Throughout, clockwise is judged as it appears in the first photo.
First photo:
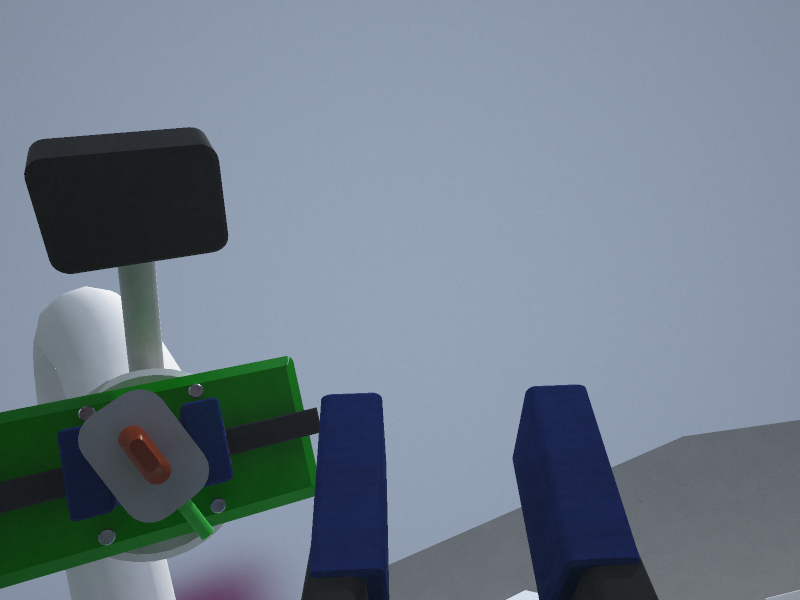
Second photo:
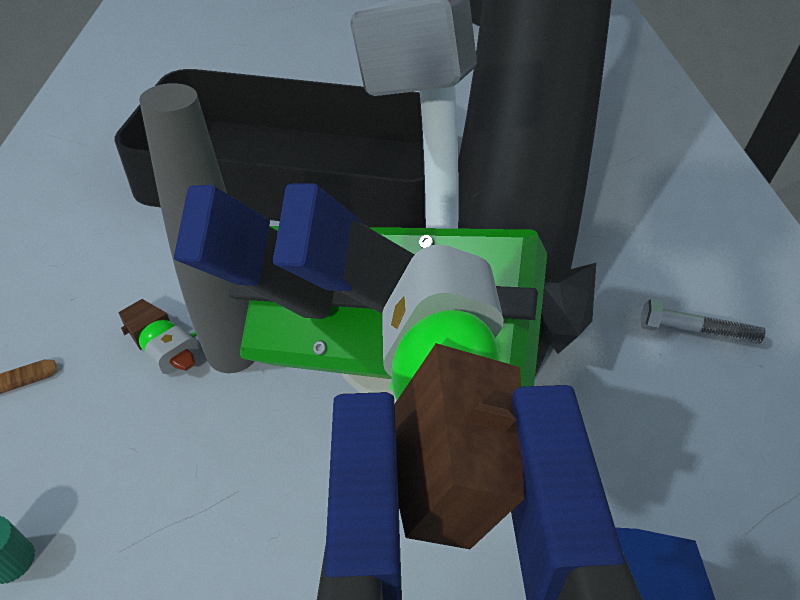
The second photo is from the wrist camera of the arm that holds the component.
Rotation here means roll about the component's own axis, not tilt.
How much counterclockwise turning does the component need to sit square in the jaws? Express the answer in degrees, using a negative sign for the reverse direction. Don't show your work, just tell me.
-25
